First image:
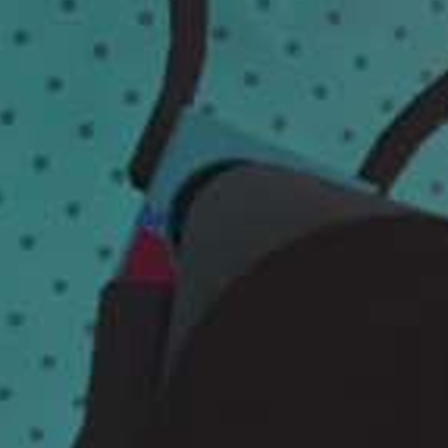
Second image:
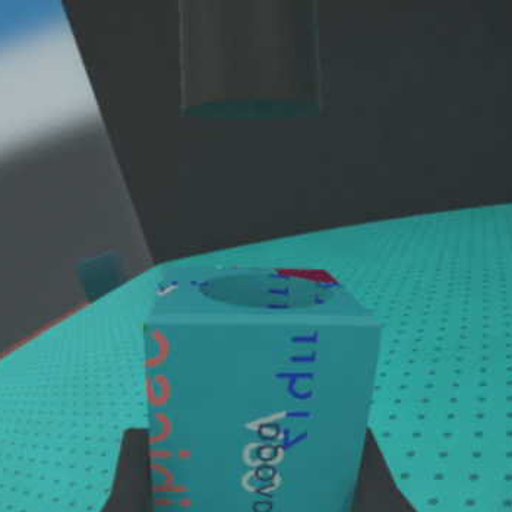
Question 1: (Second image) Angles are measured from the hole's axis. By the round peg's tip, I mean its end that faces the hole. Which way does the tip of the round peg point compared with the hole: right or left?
Right
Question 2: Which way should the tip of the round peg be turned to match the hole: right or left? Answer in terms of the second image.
Left
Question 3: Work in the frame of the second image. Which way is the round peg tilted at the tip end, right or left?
Right
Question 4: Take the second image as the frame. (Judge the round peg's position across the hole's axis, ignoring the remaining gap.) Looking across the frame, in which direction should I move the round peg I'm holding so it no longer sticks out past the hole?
To the right.
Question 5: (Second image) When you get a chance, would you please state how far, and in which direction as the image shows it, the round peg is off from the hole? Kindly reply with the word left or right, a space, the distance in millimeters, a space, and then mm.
left 2.8 mm
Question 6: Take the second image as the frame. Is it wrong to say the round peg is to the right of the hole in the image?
Yes
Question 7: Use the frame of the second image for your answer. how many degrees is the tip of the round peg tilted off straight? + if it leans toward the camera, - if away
+3°
